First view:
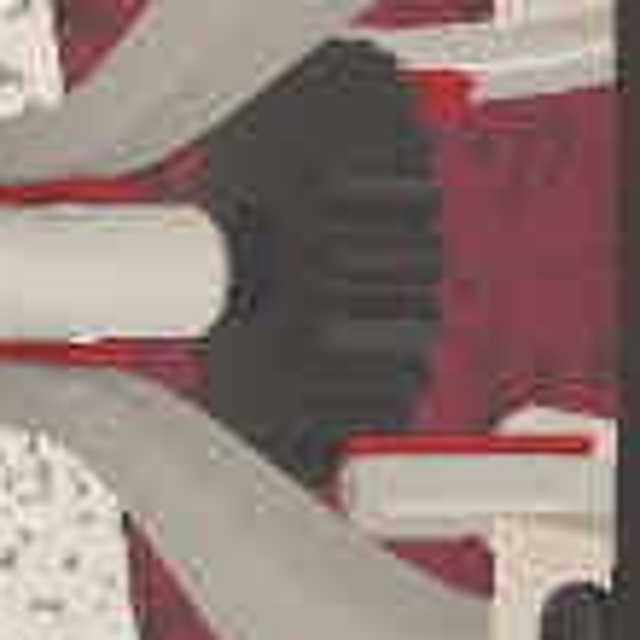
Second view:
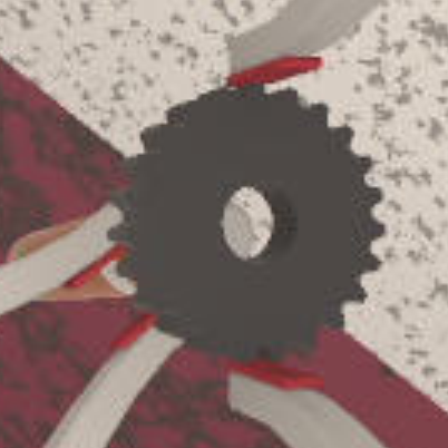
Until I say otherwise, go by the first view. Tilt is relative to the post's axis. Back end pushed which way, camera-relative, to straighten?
Away from the camera.
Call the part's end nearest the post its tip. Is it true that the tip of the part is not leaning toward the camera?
Yes
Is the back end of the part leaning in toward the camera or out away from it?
toward
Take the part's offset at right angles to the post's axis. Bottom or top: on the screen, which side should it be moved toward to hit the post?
bottom
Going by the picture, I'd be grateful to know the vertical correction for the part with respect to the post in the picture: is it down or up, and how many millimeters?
Down, 1.0 mm
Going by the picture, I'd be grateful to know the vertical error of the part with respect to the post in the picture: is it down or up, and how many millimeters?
Up, 1.0 mm
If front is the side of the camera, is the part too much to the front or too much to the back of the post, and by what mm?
Too much to the back, 1.0 mm.
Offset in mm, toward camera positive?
-1.0 mm
